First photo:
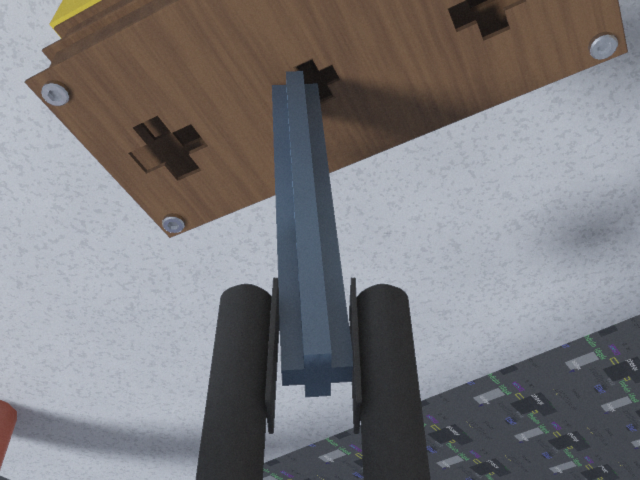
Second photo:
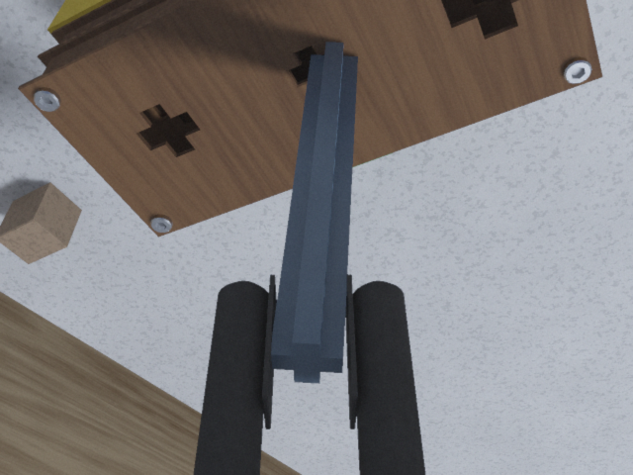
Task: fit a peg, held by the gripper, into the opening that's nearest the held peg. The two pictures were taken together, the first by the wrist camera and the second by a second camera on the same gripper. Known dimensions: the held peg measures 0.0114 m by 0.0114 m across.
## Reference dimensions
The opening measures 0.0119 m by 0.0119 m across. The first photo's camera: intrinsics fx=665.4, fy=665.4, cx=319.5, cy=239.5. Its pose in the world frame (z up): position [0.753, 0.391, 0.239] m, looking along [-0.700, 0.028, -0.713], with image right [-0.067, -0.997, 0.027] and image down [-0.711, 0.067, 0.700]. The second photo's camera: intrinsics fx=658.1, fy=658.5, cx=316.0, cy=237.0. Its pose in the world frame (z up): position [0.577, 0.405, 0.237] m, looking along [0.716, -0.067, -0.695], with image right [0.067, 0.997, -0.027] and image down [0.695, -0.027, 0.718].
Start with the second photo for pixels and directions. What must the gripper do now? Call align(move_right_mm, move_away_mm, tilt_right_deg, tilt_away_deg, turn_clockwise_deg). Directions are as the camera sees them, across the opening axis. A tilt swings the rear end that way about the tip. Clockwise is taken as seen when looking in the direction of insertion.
align(-4.9, 2.3, 2, -1, -26)
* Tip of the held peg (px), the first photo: (294, 91)
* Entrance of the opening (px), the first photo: (314, 83)
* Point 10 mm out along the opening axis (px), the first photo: (315, 105)
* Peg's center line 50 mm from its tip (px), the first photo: (305, 225)
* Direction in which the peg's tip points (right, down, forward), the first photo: [-0.07, -0.68, 0.73]
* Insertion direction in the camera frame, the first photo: [-0.03, -0.70, 0.71]
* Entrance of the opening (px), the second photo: (314, 69)
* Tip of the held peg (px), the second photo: (334, 63)
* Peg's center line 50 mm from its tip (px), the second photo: (321, 206)
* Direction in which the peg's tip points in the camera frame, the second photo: [0.07, -0.73, 0.68]
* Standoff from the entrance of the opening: 0 mm
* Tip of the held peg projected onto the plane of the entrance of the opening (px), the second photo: (334, 62)
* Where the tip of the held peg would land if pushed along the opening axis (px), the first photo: (294, 90)
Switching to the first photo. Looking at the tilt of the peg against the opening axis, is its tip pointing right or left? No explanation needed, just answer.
Left
